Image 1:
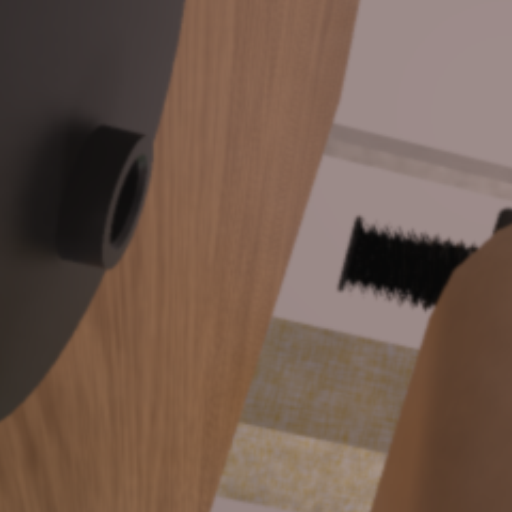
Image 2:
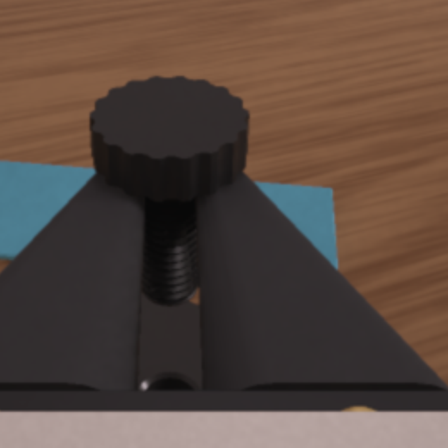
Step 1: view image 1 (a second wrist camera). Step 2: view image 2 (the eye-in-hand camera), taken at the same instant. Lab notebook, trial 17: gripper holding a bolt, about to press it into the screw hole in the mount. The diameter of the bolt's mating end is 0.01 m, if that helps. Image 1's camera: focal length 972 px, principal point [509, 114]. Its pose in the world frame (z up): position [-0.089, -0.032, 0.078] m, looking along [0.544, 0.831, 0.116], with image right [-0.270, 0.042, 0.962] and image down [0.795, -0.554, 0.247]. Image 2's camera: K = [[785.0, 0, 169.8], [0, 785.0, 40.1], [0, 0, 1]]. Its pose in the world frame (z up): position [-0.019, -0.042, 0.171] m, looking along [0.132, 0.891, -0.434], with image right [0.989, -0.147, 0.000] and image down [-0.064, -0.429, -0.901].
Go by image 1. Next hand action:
It's lined up and straight, so push it straight in.
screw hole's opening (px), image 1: [129, 202]
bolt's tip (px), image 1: [346, 252]
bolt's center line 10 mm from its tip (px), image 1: [424, 271]
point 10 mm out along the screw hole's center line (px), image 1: [211, 221]
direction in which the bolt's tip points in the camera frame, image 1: [-0.96, -0.25, -0.11]
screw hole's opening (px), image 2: [169, 398]
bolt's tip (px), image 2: [169, 286]
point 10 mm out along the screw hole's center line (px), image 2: [169, 359]
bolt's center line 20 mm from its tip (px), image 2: [169, 189]
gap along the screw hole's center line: 26.9 mm
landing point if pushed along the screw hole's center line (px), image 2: [169, 398]
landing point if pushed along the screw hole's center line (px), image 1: [129, 201]
